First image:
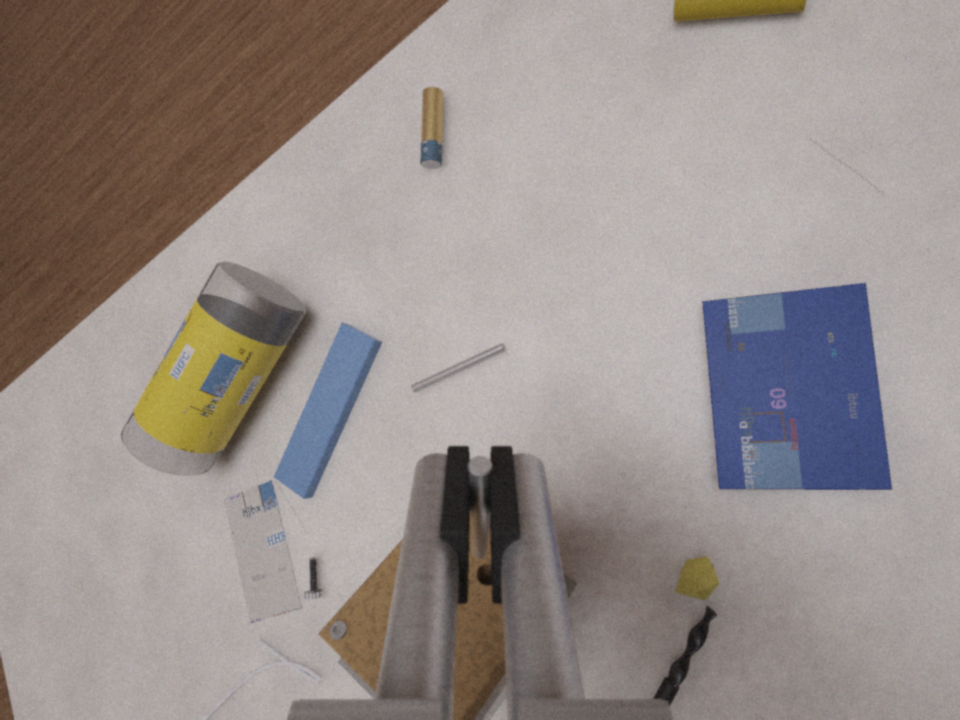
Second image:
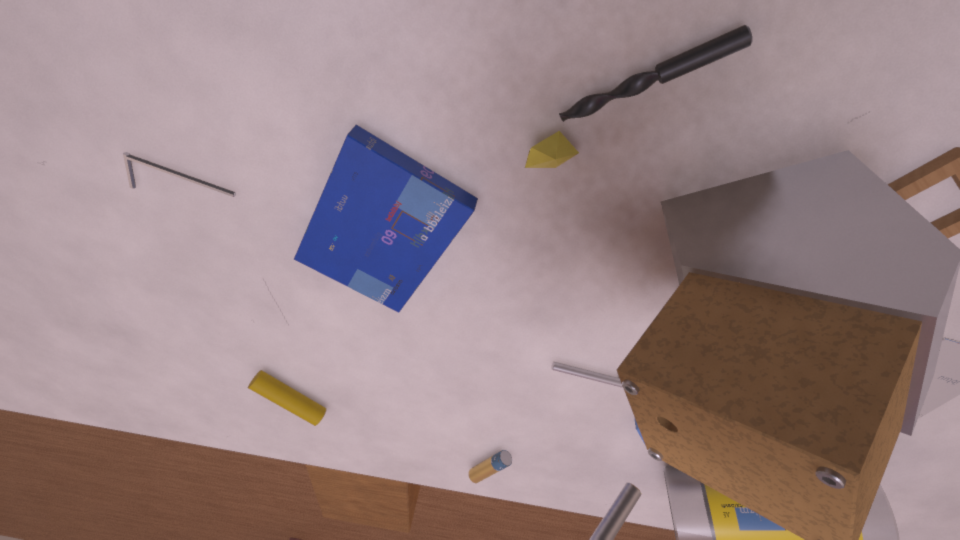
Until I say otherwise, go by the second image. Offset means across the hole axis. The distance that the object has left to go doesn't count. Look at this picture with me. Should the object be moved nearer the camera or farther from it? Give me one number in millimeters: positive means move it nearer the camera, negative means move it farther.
+2 mm
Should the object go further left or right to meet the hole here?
left
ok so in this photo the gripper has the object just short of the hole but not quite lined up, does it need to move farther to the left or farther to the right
farther to the left
